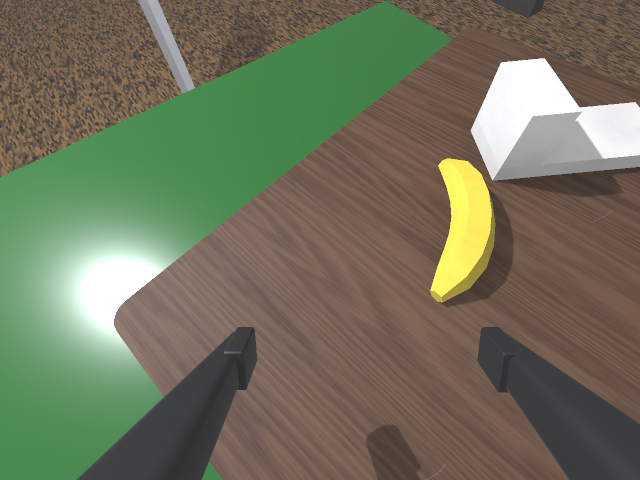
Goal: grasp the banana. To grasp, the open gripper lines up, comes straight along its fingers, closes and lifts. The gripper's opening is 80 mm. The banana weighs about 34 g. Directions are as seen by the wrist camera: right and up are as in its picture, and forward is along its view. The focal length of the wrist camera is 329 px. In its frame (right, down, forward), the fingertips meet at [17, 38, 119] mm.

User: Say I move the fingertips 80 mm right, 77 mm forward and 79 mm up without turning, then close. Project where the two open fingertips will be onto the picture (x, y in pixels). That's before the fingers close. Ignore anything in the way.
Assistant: [414, 171] and [551, 168]

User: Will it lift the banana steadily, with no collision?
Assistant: No.

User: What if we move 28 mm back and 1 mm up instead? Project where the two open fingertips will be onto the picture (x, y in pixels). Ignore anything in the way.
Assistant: [237, 372] and [529, 374]

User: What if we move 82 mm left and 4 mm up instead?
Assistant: [33, 333] and [247, 333]
